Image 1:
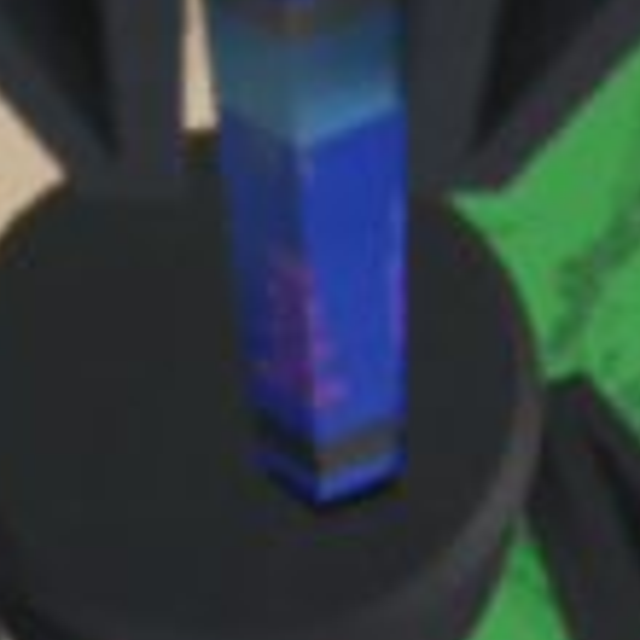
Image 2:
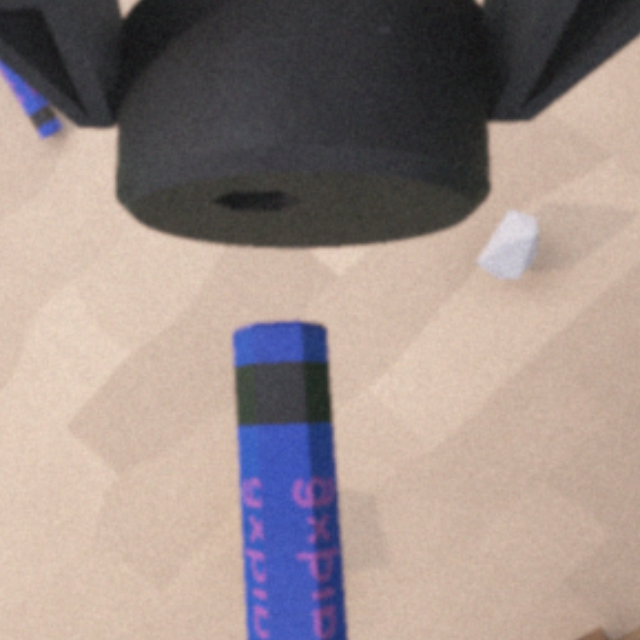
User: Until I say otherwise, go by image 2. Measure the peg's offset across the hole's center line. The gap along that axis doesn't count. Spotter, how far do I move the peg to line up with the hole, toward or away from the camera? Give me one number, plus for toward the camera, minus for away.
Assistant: -4.2 mm

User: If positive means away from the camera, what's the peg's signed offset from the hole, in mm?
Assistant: -4.2 mm

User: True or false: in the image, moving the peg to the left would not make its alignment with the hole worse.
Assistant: True

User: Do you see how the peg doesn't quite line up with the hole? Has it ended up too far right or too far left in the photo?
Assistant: It's ended up too far right.

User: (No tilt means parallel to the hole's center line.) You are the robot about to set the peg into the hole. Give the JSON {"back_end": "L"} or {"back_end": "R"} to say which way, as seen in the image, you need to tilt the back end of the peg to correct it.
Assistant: {"back_end": "L"}

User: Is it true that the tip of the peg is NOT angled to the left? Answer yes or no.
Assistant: no

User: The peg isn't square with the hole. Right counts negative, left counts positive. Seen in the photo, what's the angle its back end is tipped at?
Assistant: -3°
